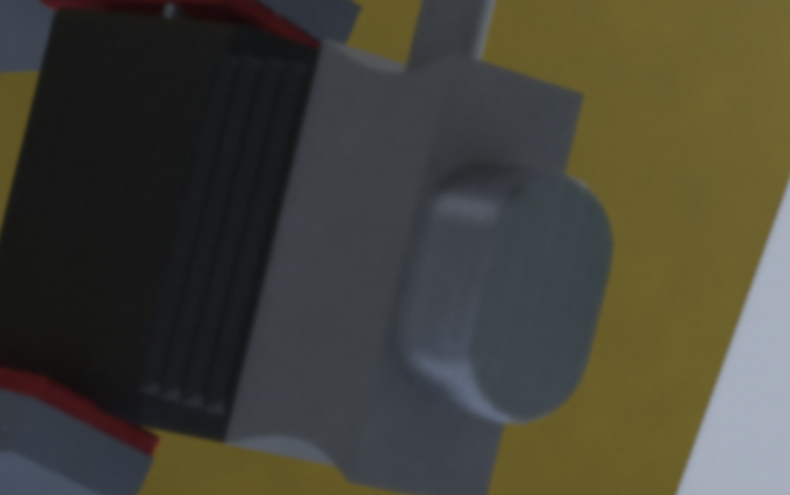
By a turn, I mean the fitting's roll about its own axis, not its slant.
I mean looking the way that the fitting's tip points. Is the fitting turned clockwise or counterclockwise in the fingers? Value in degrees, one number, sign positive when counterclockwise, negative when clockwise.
-14

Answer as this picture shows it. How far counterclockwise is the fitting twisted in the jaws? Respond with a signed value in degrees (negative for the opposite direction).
14

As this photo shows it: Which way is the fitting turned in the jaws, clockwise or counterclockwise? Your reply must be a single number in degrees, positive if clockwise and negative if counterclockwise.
-14
